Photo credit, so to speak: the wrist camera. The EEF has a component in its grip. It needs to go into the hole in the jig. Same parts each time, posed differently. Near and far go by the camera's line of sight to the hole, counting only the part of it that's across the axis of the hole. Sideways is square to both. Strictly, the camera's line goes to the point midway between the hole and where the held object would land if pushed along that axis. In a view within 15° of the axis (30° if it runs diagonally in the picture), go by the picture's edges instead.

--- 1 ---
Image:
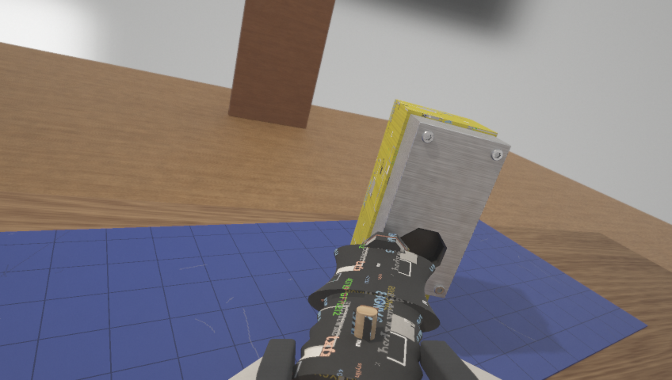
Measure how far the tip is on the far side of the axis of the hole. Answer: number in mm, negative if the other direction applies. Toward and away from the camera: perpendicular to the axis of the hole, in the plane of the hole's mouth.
-7.9
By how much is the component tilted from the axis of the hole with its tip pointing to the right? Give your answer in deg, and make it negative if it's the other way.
10.2
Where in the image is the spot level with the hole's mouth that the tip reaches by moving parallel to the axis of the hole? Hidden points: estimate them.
(384, 249)

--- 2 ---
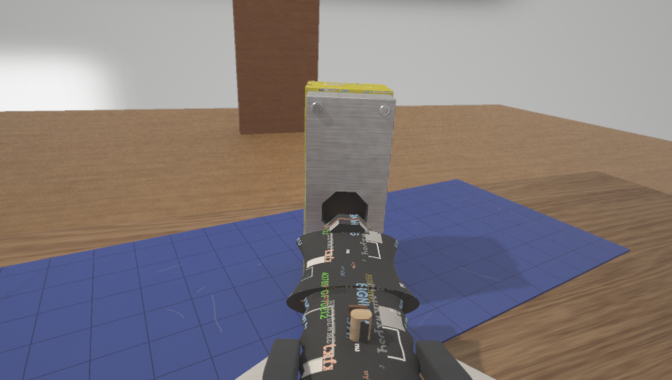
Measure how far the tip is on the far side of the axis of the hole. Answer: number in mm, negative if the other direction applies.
0.0
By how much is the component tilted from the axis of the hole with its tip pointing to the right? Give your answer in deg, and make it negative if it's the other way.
0.0
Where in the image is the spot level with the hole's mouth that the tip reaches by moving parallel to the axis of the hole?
(344, 213)

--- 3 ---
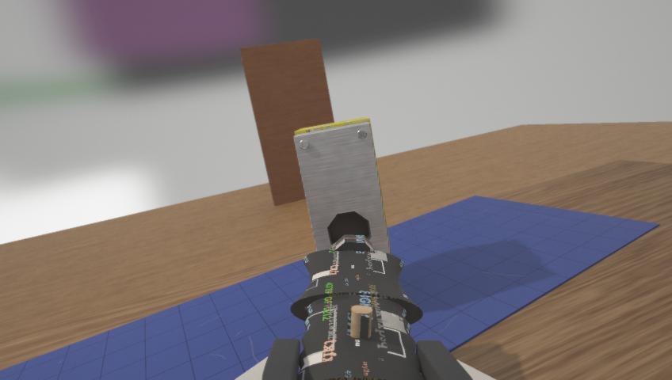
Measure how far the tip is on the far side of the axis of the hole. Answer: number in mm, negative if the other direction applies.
-1.6
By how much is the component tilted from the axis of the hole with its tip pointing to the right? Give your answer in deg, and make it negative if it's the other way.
0.0
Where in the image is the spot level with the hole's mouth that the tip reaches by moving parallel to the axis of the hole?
(351, 229)

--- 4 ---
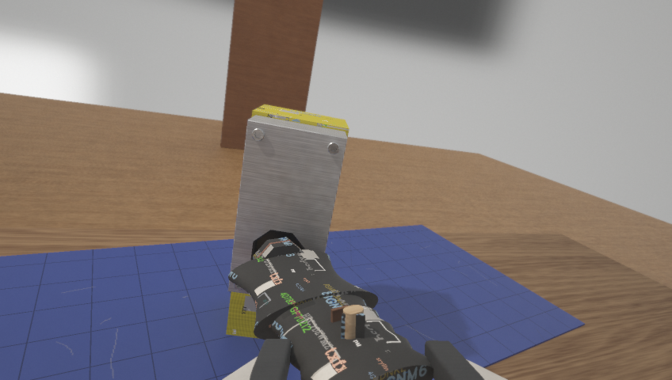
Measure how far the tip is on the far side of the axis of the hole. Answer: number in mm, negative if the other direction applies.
0.2
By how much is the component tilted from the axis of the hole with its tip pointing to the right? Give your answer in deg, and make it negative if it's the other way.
-22.6
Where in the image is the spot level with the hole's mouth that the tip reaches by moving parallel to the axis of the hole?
(277, 255)
